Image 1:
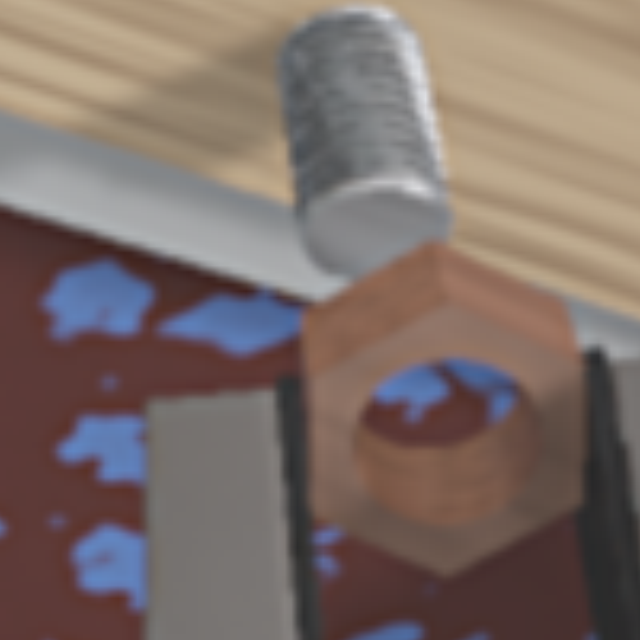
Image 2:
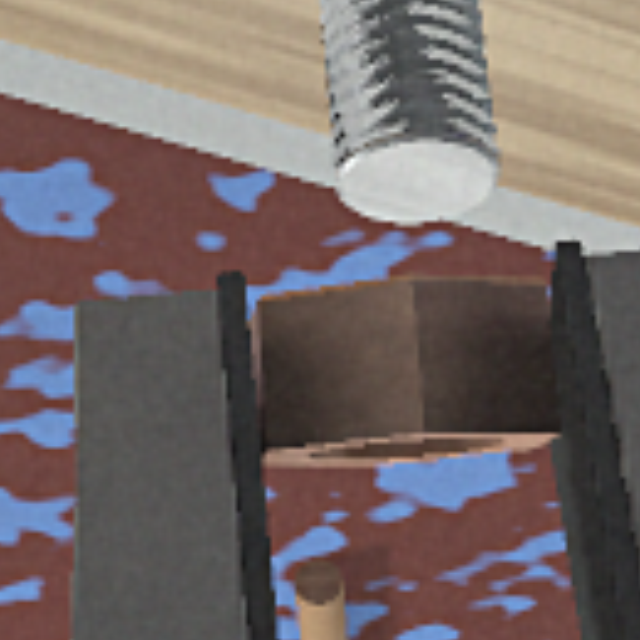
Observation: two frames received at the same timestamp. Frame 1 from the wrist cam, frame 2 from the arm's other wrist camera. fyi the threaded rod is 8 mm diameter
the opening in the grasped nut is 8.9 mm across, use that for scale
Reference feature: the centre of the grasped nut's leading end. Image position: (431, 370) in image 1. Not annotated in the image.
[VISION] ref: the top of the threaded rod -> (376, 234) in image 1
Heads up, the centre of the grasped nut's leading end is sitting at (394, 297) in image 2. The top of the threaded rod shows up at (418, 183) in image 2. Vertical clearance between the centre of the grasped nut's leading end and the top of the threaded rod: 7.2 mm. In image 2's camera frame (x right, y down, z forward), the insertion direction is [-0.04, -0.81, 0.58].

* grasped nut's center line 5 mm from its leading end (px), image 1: (443, 423)
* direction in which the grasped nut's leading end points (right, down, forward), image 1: [-0.06, -0.42, 0.91]
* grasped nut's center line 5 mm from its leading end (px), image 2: (403, 408)
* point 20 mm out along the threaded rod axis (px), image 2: (458, 576)
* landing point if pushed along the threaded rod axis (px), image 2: (381, 161)
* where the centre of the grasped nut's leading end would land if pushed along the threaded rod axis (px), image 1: (412, 258)
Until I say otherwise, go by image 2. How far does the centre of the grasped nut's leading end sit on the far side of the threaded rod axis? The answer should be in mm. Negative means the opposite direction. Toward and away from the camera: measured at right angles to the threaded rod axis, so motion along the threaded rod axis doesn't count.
-2
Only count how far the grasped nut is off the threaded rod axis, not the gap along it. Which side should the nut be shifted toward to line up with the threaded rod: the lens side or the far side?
the far side
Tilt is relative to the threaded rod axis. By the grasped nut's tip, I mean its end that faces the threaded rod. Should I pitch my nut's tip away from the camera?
Yes.
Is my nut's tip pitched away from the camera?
No.
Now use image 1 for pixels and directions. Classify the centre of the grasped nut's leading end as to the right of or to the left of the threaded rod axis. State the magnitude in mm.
right, 2 mm
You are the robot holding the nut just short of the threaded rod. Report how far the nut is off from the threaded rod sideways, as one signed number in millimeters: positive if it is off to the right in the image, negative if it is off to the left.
+2 mm
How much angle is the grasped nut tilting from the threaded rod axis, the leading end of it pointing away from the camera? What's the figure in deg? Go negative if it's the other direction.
21.9
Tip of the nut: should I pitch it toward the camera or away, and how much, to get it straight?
Toward, 21.9°
